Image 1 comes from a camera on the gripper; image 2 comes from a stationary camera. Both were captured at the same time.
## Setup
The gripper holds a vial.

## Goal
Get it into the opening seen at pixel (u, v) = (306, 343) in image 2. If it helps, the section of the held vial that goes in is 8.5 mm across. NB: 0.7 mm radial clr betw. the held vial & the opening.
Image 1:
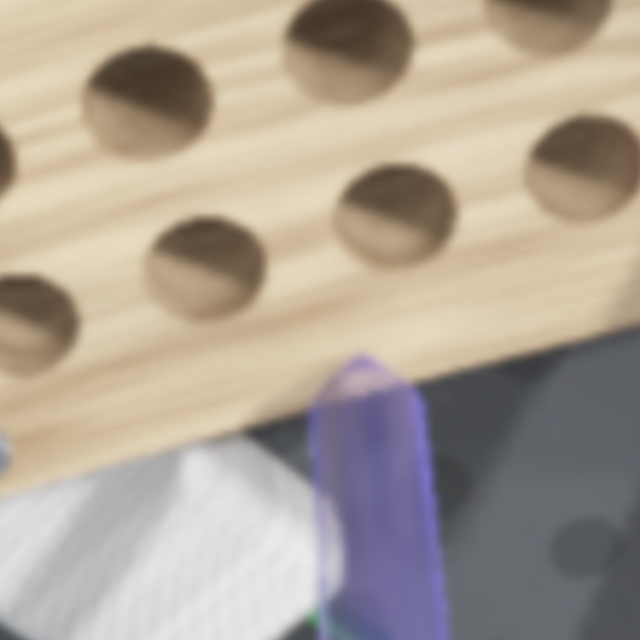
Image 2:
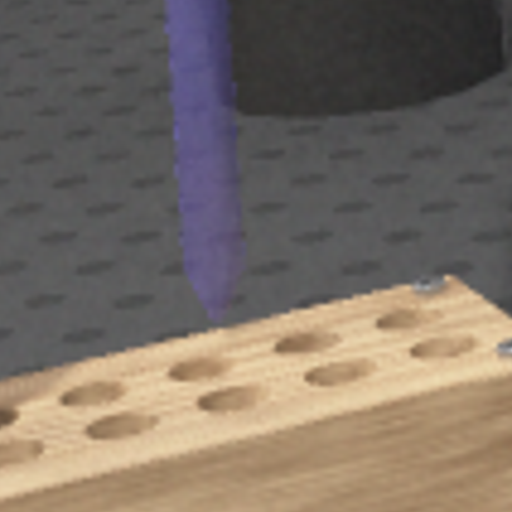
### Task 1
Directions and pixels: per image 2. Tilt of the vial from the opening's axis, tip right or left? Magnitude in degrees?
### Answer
Left, 6°
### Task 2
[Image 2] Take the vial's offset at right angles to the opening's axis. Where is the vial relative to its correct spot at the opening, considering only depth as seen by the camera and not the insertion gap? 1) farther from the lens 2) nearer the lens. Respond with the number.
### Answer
1
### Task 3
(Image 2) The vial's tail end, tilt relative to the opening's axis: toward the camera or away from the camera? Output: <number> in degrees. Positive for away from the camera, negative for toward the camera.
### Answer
-1
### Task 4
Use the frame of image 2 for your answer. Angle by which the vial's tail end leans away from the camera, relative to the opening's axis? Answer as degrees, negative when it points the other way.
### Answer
-1
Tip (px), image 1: (362,364)
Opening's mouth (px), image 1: (205,270)
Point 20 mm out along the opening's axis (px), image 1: (227,409)
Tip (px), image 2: (217,317)
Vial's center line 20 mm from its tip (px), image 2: (208,183)
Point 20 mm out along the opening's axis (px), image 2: (285,208)
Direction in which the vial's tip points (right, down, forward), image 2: [0.00, 0.94, 0.33]
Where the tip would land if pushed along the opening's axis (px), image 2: (221,340)
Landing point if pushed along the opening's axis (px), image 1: (357,341)
